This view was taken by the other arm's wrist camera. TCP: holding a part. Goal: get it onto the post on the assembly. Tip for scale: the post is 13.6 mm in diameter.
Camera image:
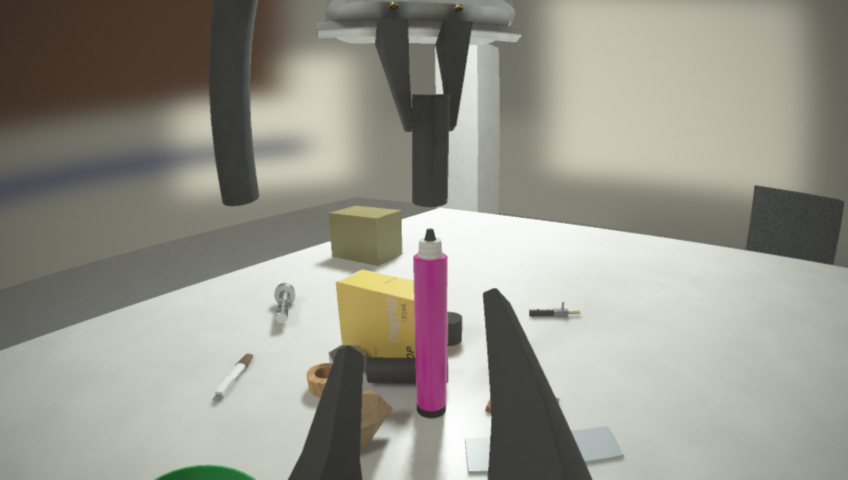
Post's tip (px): [430, 229]
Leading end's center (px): [429, 202]
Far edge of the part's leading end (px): [429, 197]
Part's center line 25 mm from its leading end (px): [430, 155]
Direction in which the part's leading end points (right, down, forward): [-0.01, 0.93, 0.37]
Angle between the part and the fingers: 27°
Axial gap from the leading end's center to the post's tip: 15 mm
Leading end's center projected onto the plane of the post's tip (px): [430, 229]
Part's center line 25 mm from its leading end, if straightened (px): [429, 154]
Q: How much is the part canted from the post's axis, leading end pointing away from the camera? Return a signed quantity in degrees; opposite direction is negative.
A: 7
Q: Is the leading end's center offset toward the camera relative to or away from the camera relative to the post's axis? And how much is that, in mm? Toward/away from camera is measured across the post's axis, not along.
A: Can't tell exactly from this view: probably between 4 mm toward and 6 mm away. A closer look or another angle would help.
